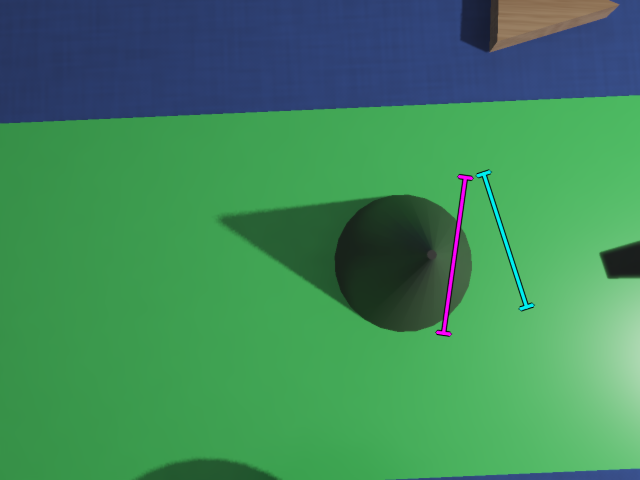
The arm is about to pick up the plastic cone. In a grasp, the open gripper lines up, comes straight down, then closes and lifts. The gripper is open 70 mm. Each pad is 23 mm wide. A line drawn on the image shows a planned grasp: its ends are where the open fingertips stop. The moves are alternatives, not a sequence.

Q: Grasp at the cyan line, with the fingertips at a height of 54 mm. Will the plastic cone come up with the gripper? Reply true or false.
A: false

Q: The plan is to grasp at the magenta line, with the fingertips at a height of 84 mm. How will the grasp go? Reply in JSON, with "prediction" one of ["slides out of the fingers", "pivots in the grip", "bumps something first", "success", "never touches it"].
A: {"prediction": "never touches it"}
